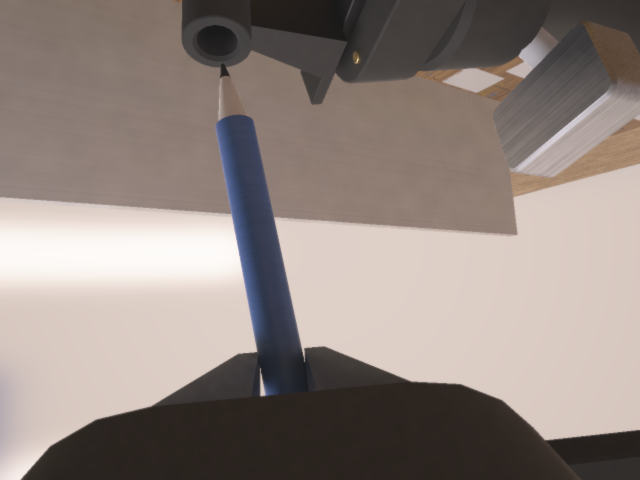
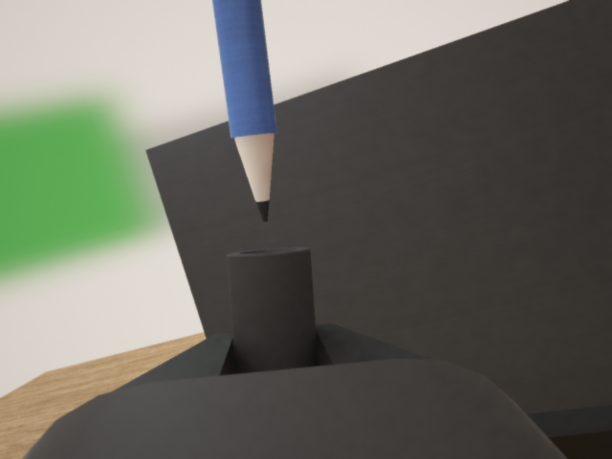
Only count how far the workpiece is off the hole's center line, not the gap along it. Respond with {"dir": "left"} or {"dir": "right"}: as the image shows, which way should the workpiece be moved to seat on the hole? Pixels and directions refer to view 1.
{"dir": "left"}

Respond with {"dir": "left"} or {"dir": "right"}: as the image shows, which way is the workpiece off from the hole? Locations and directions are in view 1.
{"dir": "right"}

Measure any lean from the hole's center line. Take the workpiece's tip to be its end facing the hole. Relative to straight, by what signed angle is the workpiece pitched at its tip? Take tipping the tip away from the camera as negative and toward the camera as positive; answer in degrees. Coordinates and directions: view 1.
+4°

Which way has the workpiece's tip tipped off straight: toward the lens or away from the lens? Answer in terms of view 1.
Toward the lens, by 4°.

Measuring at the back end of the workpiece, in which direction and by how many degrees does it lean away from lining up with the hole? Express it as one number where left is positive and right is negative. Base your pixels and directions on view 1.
-8°
